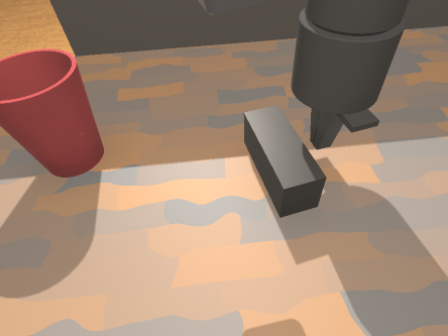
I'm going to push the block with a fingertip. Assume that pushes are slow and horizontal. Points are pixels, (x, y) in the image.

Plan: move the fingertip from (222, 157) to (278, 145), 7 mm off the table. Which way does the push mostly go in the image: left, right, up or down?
right

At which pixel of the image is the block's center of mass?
(278, 157)

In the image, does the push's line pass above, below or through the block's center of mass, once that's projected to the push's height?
Above it

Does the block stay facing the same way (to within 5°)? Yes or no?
No
